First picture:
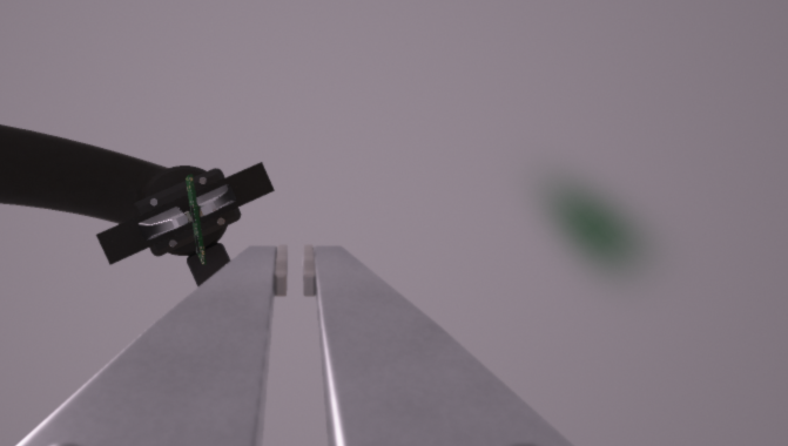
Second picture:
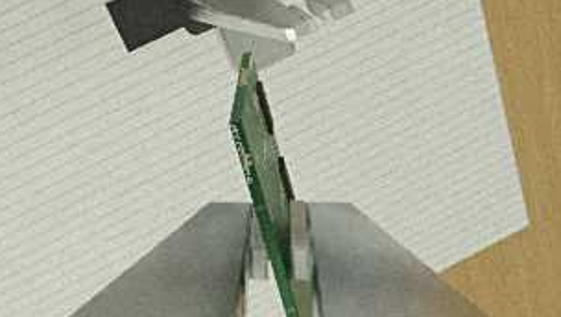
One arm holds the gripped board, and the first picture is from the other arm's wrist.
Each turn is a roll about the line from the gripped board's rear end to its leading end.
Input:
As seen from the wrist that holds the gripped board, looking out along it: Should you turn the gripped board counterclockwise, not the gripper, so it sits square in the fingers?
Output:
No
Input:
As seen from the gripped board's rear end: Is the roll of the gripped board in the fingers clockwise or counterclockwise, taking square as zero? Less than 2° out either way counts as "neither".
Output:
Counterclockwise
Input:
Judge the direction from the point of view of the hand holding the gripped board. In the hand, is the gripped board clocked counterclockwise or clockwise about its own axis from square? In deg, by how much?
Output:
Counterclockwise, 15°
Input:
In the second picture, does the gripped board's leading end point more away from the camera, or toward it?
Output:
Away
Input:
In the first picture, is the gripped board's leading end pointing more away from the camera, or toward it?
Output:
Toward
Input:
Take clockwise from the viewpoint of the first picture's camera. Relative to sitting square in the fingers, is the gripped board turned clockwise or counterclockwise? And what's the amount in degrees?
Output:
Clockwise, 15°
